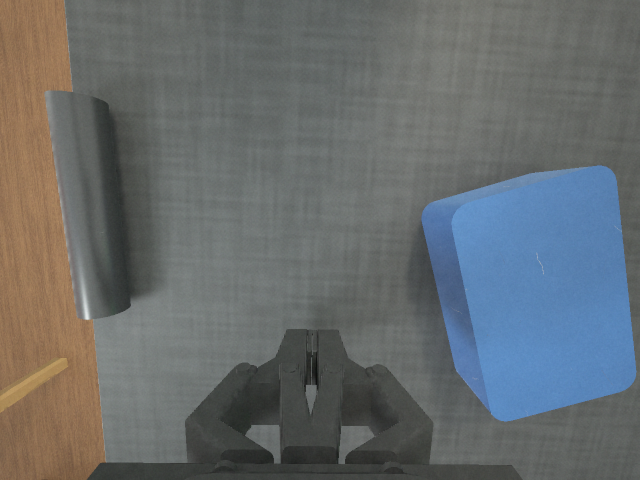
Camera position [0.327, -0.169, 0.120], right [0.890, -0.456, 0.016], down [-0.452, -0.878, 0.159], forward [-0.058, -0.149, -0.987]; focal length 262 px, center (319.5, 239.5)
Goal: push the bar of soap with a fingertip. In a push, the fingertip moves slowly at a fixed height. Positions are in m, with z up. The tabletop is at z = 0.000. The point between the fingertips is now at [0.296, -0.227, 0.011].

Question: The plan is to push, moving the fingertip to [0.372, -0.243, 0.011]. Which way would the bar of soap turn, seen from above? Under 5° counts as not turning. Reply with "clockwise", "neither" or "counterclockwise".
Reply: neither

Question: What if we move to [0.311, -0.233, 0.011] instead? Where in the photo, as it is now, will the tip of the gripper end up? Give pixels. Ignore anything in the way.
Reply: [347, 342]

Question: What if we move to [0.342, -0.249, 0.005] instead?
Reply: [419, 334]
